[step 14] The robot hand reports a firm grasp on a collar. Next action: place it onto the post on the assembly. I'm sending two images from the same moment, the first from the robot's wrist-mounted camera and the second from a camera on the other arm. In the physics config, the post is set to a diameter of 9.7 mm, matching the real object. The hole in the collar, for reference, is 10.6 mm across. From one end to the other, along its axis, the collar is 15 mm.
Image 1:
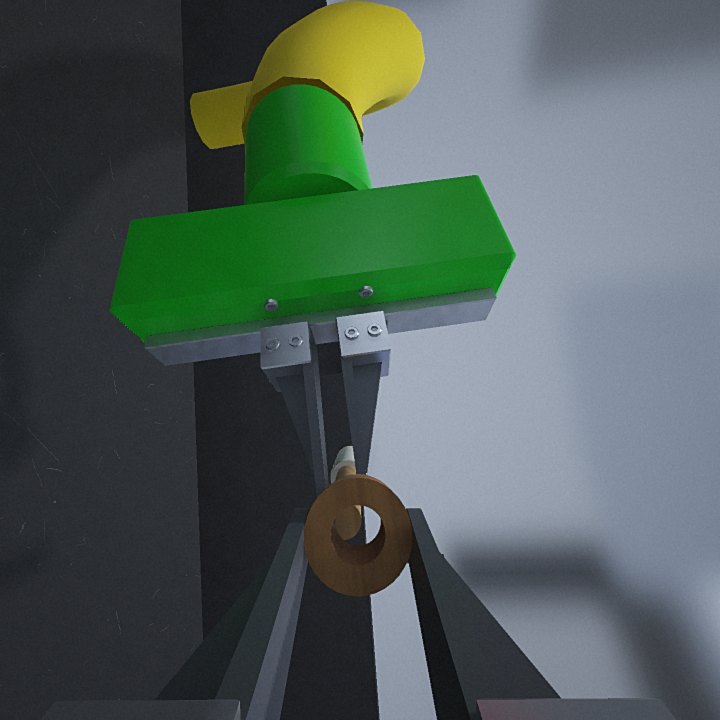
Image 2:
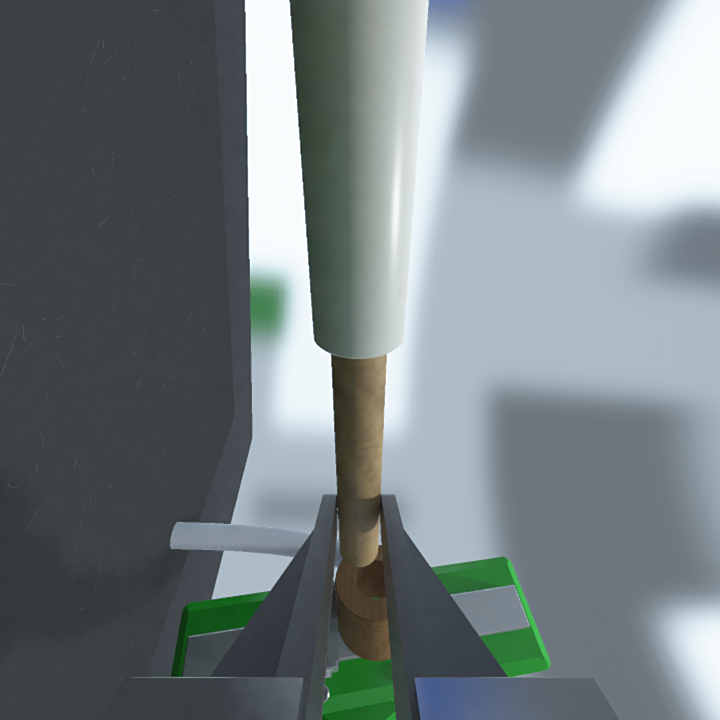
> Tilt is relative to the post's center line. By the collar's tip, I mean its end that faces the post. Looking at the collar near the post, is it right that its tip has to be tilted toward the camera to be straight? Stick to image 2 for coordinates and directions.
Yes
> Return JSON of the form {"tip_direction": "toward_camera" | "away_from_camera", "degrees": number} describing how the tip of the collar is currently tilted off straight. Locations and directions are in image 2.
{"tip_direction": "away_from_camera", "degrees": 8}
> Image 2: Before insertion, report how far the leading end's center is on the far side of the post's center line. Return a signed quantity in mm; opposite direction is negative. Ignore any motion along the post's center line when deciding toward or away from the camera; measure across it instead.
-2.1
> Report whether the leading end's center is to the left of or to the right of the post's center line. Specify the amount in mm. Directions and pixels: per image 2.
Right, 4.4 mm
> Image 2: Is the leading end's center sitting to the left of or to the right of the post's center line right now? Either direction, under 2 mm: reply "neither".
Right
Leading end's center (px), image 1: [358, 520]
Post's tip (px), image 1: [342, 520]
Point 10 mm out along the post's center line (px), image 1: [341, 534]
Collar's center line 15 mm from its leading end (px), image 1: [358, 534]
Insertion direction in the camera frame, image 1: [-0.01, 0.13, 0.99]
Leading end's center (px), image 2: [375, 578]
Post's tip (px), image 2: [358, 547]
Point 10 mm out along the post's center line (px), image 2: [358, 570]
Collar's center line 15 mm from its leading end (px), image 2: [375, 616]
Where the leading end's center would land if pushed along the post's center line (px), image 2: [376, 556]
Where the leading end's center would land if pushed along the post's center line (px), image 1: [357, 509]
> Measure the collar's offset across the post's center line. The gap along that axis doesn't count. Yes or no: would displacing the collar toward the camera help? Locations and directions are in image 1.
No
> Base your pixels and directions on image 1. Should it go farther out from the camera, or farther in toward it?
Farther out from the camera, 3.1 mm.
